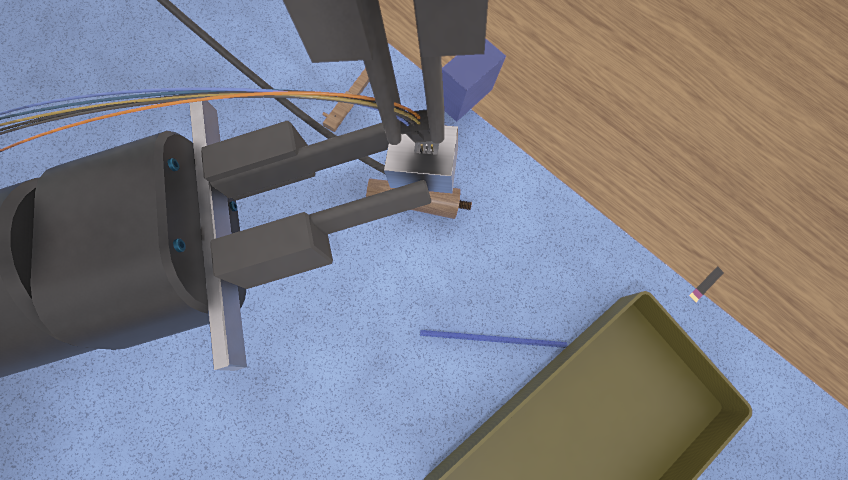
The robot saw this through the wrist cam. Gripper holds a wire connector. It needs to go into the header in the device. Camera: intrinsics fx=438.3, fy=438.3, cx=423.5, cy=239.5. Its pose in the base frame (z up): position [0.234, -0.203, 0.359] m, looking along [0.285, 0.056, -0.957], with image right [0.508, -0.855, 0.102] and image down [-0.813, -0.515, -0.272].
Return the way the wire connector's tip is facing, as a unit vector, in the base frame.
[0.36, -0.17, -0.92]

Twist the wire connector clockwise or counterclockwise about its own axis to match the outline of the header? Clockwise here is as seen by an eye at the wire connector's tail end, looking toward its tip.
clockwise

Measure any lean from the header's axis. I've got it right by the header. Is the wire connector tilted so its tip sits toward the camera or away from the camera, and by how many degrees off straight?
Tip away from the camera, 14°

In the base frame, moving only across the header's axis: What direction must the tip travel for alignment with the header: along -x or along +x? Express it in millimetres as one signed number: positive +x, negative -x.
-1.5

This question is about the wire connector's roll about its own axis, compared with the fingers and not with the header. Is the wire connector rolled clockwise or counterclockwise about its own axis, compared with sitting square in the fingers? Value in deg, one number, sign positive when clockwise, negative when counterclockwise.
-1

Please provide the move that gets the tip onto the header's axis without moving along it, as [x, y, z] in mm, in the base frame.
[-1.5, -1.3, 0.1]

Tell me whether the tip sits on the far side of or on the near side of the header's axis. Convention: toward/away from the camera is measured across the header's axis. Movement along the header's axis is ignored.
far side

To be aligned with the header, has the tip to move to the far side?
no
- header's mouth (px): (426, 145)
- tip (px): (424, 133)
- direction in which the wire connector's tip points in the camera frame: [0.23, 0.04, 0.97]
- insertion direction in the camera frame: [0.08, 0.30, 0.95]
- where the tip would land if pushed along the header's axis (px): (425, 140)
